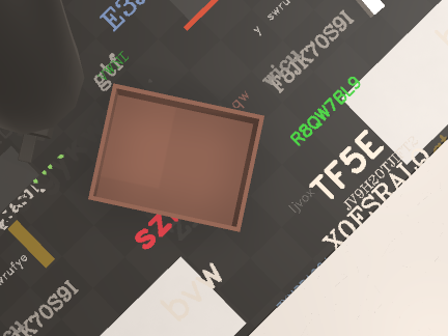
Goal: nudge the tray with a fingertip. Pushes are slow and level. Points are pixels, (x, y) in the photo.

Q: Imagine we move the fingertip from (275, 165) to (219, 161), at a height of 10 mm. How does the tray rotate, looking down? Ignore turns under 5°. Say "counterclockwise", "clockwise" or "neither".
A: neither
